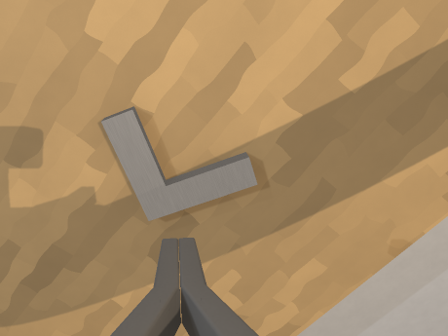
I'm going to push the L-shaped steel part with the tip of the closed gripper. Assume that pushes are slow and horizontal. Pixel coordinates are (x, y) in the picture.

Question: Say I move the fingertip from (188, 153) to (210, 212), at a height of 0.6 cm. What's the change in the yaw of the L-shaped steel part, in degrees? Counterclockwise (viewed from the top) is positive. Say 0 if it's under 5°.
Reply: -28

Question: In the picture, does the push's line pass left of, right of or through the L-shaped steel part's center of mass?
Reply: Right of it

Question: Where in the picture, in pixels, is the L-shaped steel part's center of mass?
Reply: (172, 173)
